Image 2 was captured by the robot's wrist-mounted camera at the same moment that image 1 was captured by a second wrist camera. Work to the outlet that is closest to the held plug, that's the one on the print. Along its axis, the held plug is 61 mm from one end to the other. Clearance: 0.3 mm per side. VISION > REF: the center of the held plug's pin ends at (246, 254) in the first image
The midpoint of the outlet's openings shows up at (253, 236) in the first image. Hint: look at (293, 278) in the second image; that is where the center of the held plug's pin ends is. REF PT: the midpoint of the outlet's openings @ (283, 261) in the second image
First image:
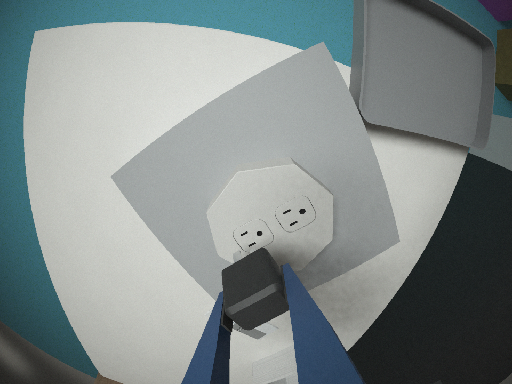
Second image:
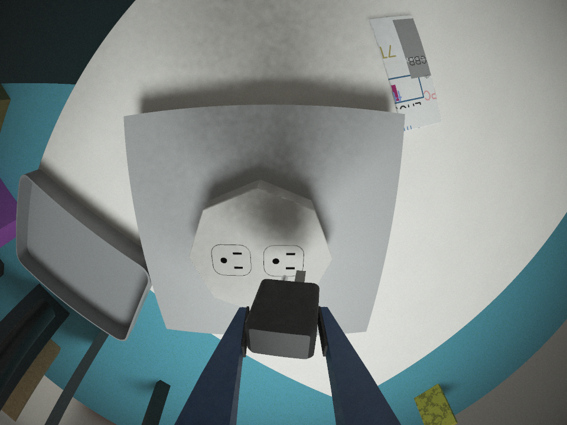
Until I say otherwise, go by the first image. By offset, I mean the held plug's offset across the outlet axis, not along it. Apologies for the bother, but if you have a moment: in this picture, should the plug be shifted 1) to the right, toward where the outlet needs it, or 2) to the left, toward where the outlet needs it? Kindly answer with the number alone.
1
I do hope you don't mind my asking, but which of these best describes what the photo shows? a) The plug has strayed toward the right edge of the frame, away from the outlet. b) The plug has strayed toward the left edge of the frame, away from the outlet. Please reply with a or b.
b
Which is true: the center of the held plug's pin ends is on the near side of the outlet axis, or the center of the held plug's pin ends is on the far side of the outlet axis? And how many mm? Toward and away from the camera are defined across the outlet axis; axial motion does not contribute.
far side, 2.7 mm
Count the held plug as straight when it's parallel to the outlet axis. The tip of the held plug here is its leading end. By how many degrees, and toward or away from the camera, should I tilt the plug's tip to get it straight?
4 degrees, toward the camera.
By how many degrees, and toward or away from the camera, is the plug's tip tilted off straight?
4 degrees, away from the camera.
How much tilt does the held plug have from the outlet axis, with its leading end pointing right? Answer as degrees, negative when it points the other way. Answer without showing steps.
-9
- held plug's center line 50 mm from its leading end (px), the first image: (258, 299)
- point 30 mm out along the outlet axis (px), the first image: (254, 258)
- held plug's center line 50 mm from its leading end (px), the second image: (282, 330)
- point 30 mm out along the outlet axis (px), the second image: (284, 285)
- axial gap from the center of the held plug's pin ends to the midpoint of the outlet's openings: 21.5 mm
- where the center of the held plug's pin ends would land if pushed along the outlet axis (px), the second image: (291, 261)
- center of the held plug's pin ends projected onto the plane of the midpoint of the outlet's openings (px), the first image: (246, 239)
